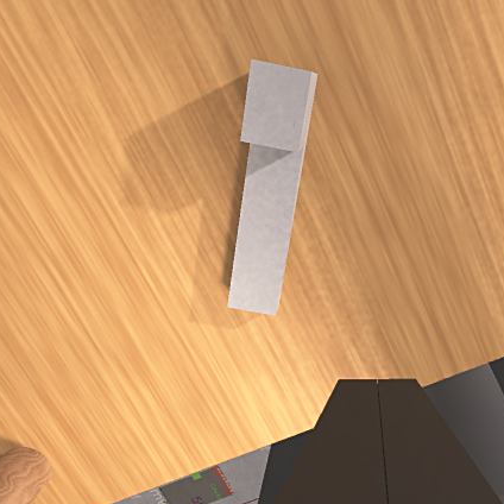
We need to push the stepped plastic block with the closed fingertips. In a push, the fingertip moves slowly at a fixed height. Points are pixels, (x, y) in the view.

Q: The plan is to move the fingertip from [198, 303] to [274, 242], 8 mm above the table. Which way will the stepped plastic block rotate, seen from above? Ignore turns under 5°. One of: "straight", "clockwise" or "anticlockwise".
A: anticlockwise

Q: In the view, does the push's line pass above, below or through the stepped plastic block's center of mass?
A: Below it

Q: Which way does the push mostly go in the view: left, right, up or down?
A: right
